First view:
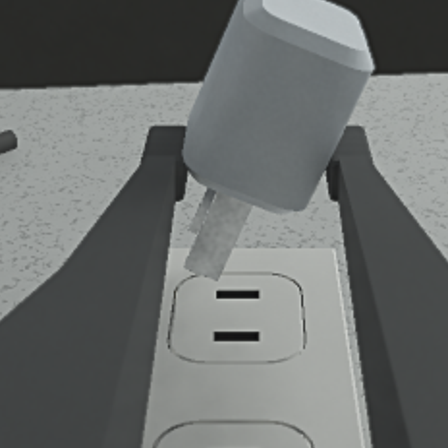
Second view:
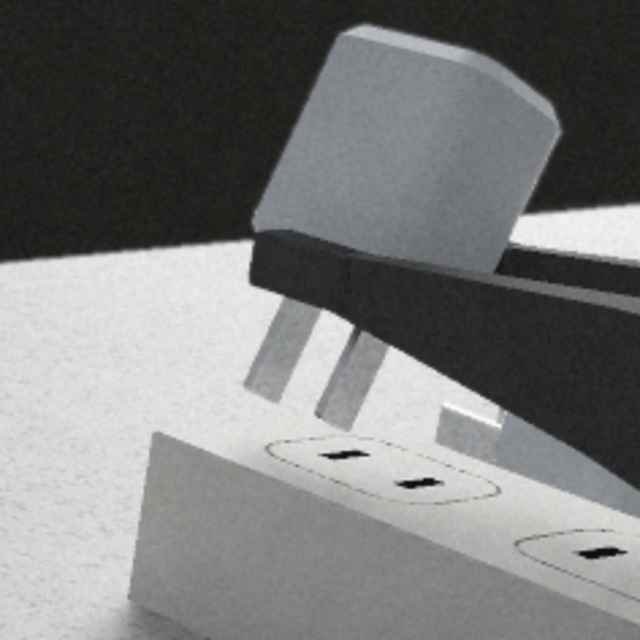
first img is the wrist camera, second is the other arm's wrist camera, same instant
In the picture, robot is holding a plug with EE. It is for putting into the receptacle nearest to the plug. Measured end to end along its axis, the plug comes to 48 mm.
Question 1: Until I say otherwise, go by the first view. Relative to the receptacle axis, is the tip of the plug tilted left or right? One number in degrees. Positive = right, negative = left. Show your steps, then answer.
Tip at [202, 254]
30 mm back along its center line: [269, 106]
If it were straight, that would be at [199, 92]
The difference has a component of 69.6 px right
At about 5.97 px/mm, that's 69.6 / 5.97 = 11.7 mm
Its top leans asin(11.7 / 30) = 23° that way, so its tip points left
Final answer: -23

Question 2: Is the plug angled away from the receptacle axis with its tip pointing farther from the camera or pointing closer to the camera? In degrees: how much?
2° farther

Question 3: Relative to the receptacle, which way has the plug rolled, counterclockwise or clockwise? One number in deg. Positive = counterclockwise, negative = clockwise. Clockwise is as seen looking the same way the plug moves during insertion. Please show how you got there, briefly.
Across its tip, its midline runs from [185, 248] to [218, 261]
Matched to the receptacle, that would run from [185, 248] to [218, 261]
So it's rolled about 0°
Final answer: 0

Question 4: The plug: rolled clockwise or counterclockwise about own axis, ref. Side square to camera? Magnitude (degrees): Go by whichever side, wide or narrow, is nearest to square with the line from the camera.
9° counterclockwise

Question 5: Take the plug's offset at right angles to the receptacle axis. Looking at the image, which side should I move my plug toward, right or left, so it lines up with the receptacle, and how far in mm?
Right, 5.9 mm

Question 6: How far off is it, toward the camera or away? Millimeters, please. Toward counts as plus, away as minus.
-10.7 mm

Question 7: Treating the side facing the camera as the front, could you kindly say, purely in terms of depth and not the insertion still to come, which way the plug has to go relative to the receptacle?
Toward the front

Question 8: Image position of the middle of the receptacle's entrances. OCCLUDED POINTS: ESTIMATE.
[237, 314]

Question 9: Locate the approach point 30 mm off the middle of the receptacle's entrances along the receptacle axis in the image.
[236, 146]

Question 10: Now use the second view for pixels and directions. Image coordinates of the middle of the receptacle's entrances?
[381, 468]

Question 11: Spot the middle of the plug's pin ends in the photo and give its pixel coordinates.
[294, 410]

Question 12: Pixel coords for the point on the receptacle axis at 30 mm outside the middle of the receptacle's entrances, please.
[423, 236]

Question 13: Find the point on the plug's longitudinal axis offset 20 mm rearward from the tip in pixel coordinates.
[361, 267]

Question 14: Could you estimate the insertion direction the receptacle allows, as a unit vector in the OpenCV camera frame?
[-0.12, 0.94, 0.32]

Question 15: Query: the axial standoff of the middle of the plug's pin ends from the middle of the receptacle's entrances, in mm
5.3

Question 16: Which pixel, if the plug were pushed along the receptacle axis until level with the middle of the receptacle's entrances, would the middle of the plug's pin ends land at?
[287, 449]

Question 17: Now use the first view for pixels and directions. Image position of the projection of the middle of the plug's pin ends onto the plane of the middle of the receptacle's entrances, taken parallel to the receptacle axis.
[202, 282]

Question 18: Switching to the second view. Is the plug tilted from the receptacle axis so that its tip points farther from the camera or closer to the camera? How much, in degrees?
17° closer

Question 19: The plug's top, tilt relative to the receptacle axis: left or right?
right

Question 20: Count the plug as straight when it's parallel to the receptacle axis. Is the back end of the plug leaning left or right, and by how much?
Right, 15°
